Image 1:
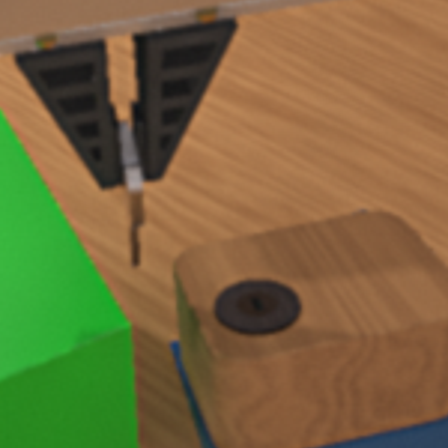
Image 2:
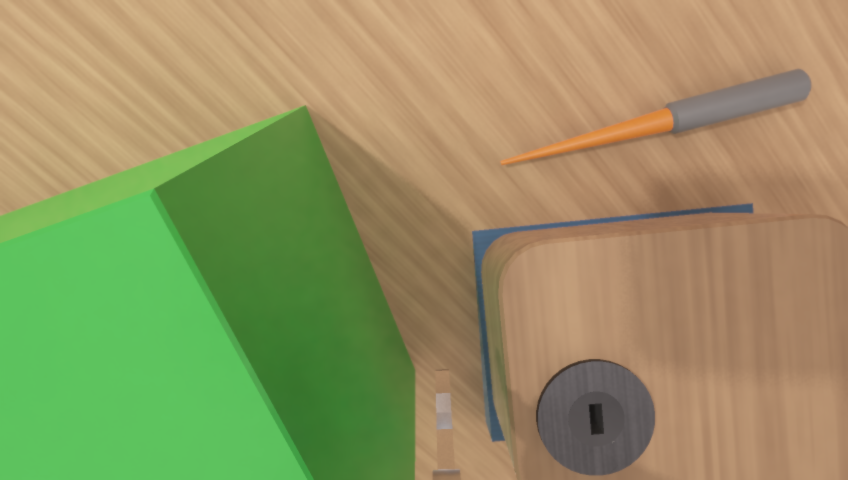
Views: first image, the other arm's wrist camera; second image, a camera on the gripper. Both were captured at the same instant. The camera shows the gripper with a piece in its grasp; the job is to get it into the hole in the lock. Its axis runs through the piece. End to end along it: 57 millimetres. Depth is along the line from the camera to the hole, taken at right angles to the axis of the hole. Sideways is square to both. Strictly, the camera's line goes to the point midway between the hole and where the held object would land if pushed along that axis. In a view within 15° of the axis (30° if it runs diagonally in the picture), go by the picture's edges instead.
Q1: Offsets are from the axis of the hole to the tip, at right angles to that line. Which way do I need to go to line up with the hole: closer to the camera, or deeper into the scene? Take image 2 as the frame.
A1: Deeper into the scene.
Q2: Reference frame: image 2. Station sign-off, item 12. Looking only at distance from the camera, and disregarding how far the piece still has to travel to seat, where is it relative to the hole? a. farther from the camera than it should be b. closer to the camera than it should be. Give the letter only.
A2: b
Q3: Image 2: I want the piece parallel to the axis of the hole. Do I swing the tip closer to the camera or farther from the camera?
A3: Farther
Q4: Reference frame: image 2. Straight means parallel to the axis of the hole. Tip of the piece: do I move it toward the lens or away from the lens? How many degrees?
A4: Away from the lens, 20°
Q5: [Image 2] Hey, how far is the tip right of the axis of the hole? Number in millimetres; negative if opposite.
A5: -26
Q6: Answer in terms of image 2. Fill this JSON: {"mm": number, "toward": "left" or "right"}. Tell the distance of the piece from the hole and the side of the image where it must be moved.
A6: {"mm": 26, "toward": "right"}
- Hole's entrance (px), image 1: [257, 304]
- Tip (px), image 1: [135, 263]
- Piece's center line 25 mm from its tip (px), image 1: [131, 215]
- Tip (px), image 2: [442, 373]
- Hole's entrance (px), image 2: [596, 418]
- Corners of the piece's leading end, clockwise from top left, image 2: [435, 369], [448, 369], [448, 377], [435, 377]
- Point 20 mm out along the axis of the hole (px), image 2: [629, 461]
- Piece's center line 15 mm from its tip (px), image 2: [444, 427]
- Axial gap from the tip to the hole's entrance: 12 mm
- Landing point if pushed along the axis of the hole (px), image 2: [441, 356]
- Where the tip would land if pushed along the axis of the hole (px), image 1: [138, 293]
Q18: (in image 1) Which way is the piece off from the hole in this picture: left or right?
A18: left
